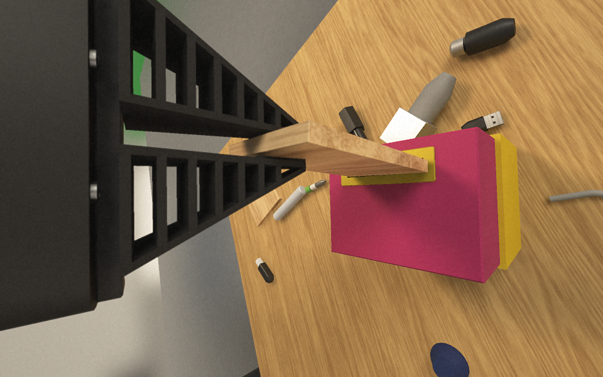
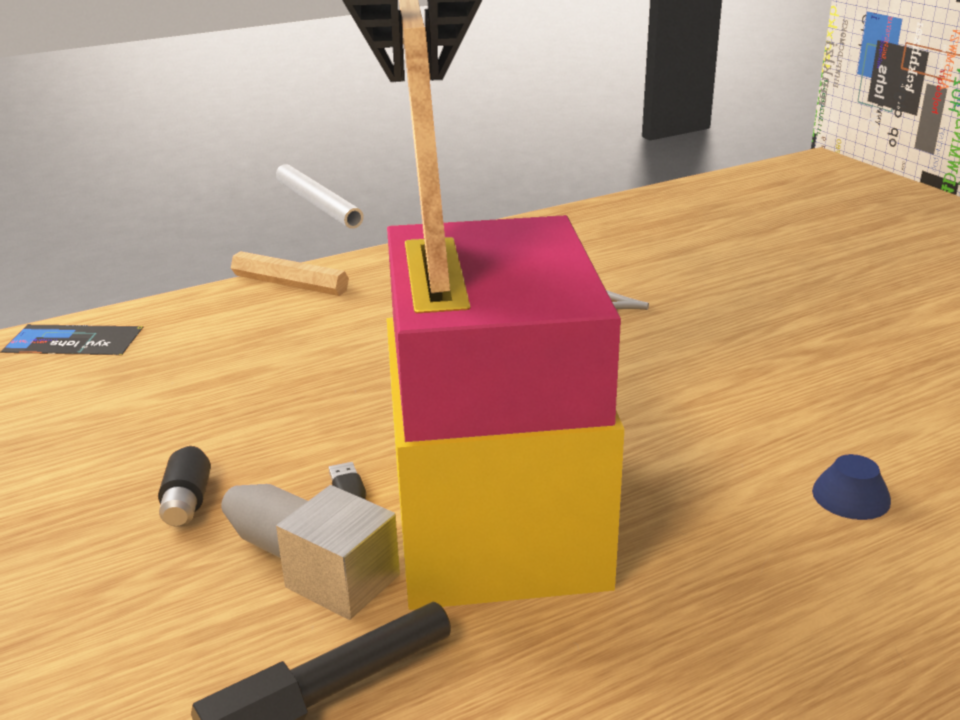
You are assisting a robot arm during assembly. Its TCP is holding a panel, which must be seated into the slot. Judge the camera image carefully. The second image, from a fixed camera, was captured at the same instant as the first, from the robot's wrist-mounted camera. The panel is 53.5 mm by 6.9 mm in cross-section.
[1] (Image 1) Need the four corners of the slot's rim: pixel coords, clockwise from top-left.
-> [346, 166], [423, 157], [423, 171], [347, 177]

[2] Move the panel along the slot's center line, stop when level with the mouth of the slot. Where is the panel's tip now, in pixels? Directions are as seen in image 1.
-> [385, 169]

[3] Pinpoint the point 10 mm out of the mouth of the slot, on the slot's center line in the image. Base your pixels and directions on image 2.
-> [434, 247]

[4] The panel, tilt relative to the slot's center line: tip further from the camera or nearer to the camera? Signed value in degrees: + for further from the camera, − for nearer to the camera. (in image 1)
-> -1

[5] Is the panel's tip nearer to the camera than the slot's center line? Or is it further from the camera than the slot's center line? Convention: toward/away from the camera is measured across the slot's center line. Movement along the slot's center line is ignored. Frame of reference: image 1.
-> nearer

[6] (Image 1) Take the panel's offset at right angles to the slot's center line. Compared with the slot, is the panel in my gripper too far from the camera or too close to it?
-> It's too close to the camera.

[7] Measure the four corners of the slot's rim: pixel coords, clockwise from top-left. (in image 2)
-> [420, 244], [440, 243], [452, 300], [430, 302]

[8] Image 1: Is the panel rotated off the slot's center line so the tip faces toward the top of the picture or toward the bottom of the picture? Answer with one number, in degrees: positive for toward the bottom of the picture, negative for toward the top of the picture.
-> 3

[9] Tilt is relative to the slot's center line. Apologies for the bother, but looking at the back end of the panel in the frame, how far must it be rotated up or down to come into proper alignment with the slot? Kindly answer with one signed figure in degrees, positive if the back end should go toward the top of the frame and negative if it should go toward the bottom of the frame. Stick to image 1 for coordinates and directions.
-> -3°

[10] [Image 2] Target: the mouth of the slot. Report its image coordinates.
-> [435, 271]

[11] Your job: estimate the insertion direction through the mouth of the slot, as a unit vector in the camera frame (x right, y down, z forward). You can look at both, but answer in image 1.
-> [0.73, 0.00, 0.68]

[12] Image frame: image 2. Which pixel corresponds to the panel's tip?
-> [436, 262]

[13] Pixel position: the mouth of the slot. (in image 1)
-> [380, 169]

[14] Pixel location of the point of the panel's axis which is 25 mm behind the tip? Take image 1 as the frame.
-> [362, 165]

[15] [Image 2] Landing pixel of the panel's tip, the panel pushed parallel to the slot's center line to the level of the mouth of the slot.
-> [436, 267]

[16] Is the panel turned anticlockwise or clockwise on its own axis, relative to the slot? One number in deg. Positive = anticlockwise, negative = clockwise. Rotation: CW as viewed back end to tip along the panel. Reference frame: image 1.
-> -1

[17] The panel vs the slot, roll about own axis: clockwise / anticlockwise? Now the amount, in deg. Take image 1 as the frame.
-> clockwise, 1°

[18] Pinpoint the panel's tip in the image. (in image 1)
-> [384, 169]

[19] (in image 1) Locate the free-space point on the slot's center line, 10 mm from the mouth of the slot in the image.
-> [372, 168]

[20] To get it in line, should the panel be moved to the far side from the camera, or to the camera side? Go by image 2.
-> To the camera side, 3.8 mm.

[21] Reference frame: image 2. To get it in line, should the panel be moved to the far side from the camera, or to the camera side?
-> To the camera side, 3.8 mm.

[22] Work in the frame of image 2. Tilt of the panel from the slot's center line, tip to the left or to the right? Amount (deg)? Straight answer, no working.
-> right, 3°

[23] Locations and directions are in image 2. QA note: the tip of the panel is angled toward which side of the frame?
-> Right
